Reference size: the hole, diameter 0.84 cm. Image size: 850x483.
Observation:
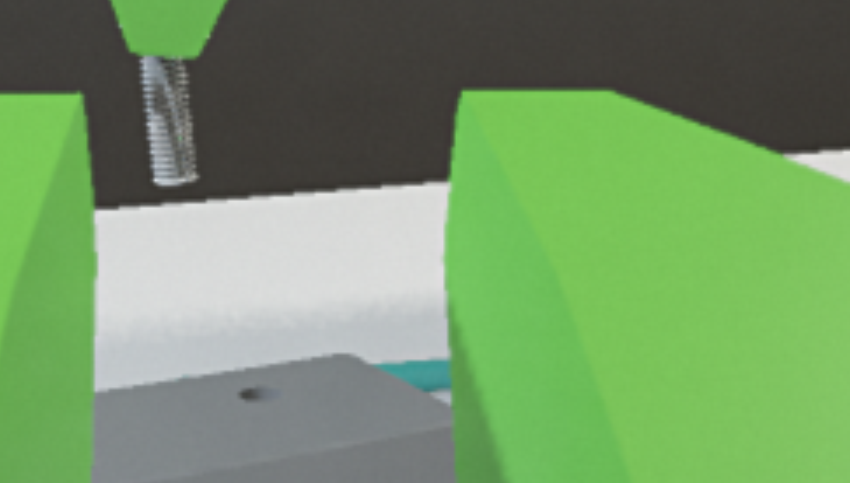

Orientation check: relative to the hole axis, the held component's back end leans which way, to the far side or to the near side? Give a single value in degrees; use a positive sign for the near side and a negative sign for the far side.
3
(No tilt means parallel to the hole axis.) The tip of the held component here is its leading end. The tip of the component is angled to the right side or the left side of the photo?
It is angled to the right side.
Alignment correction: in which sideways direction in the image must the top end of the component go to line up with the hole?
Right
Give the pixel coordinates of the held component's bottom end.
[175, 179]
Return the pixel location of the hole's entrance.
[260, 394]
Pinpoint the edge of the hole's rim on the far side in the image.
[259, 387]
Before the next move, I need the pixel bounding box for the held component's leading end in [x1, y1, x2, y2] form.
[154, 174, 196, 184]
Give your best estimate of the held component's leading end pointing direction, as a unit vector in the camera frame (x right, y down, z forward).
[0.10, 0.97, 0.23]
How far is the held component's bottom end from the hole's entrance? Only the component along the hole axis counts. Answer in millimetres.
40.6 mm
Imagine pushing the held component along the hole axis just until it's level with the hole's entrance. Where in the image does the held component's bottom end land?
[184, 396]
